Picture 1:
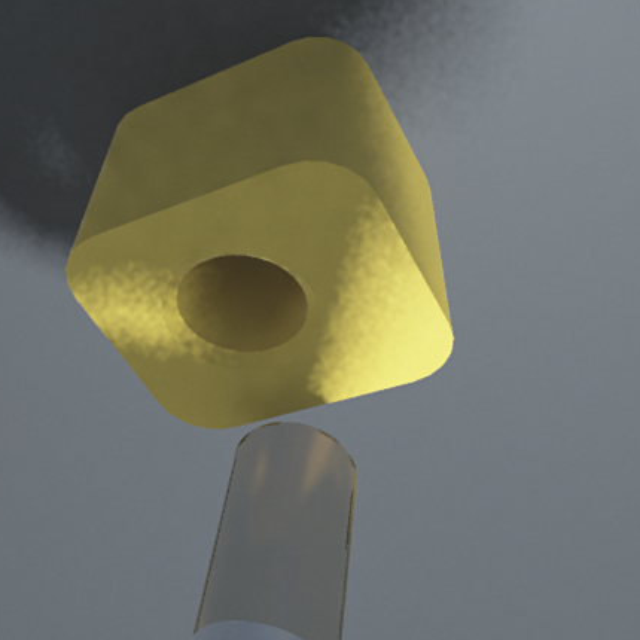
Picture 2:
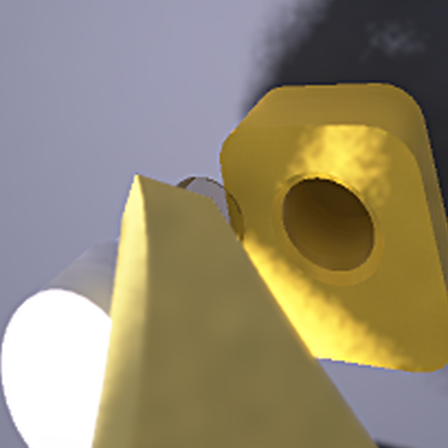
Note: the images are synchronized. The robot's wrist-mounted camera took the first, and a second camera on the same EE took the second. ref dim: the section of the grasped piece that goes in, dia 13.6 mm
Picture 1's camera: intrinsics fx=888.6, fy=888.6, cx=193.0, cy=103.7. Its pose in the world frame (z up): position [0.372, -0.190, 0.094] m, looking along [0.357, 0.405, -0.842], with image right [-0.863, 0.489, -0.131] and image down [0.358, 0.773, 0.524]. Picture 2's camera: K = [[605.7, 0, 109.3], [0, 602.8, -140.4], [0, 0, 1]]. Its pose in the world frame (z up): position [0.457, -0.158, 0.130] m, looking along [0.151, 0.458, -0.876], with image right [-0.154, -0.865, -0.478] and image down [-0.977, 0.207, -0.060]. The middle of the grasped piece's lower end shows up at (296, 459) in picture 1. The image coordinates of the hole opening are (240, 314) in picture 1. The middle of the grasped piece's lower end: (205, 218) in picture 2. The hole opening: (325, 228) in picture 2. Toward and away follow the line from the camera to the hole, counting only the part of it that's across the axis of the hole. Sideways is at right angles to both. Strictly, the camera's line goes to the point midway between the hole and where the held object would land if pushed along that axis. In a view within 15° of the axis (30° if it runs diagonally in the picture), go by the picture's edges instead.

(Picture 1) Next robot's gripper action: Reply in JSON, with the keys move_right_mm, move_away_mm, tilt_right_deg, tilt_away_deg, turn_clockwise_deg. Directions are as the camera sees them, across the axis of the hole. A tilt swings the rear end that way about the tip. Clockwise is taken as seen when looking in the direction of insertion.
{"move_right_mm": -7.3, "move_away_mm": -17.0, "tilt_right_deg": 6, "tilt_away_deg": 0, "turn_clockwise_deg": 0}
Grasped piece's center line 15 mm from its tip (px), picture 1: (275, 588)
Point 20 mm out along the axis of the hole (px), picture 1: (220, 479)
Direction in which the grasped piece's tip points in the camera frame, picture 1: [0.23, -0.51, 0.83]
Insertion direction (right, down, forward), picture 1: [0.13, -0.52, 0.84]
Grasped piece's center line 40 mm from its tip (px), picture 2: (94, 352)
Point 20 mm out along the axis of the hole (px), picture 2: (299, 300)
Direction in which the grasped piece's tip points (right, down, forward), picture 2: [0.44, 0.16, 0.88]
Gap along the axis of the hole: 4 mm
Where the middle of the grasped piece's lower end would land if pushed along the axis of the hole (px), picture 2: (214, 207)
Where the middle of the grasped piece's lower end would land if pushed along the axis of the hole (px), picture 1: (297, 426)
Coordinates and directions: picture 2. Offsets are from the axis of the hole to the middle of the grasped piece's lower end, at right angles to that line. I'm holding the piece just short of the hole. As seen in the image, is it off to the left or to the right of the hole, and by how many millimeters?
To the left, 16 mm
